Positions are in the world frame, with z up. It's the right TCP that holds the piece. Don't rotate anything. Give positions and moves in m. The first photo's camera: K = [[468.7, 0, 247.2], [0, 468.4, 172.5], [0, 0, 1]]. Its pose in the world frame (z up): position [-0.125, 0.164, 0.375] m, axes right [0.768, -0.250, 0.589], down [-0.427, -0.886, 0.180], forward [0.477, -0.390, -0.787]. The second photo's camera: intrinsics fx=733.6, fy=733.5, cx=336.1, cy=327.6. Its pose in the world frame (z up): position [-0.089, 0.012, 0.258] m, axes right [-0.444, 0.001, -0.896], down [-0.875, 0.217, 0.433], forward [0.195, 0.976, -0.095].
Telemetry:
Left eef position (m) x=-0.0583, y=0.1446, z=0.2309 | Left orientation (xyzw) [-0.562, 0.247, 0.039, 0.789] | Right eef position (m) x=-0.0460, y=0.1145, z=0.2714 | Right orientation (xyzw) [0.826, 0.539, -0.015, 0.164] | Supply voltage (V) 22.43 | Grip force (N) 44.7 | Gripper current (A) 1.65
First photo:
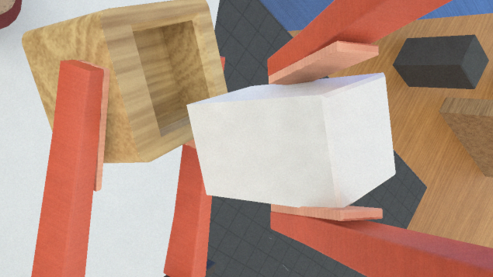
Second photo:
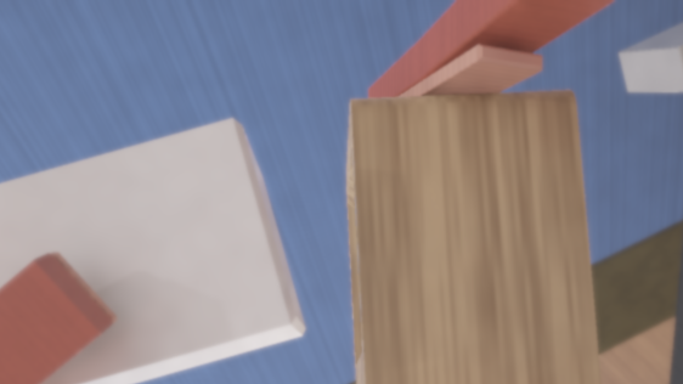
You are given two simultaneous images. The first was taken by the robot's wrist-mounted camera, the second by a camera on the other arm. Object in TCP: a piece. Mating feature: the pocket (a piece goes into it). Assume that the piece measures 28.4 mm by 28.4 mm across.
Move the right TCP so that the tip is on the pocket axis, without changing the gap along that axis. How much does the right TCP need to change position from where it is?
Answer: x=0.0019, y=0.0232, z=-0.0008
